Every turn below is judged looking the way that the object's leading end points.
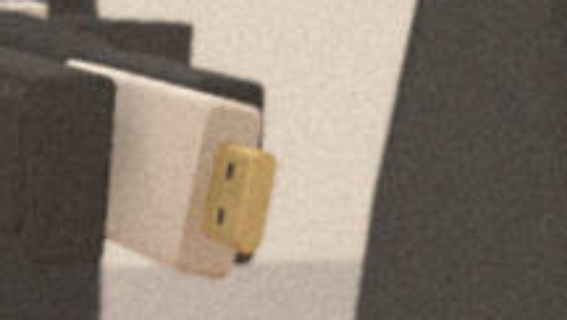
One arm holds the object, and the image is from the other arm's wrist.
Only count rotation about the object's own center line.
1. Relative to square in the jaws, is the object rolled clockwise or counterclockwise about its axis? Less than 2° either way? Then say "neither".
counterclockwise
